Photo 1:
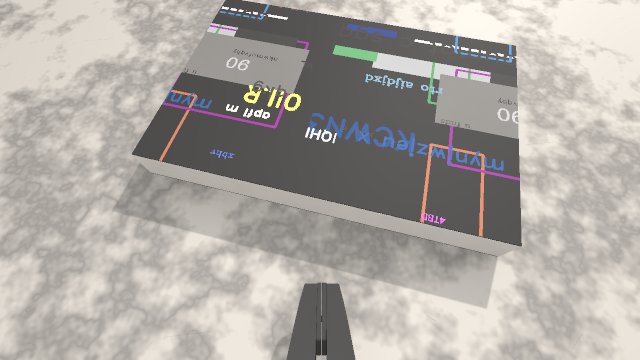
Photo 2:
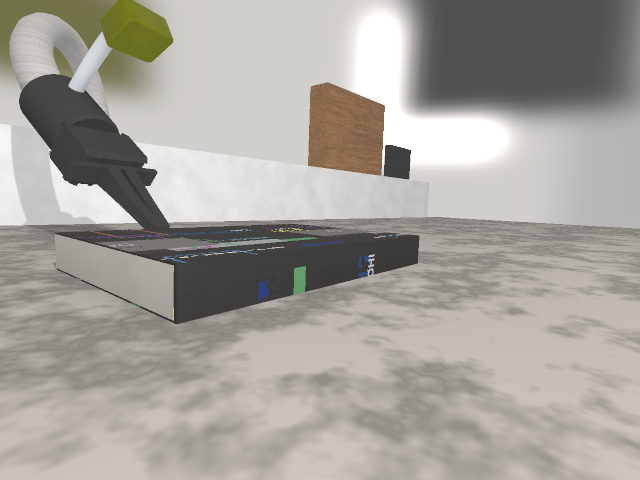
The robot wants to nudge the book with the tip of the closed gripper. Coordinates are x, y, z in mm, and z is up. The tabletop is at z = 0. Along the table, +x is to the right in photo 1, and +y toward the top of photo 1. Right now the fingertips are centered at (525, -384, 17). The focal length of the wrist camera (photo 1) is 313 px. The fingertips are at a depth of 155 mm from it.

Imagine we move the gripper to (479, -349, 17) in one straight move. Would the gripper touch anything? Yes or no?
No

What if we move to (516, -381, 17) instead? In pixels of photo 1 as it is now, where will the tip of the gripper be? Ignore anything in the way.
(302, 282)

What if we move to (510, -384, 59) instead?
(282, 275)
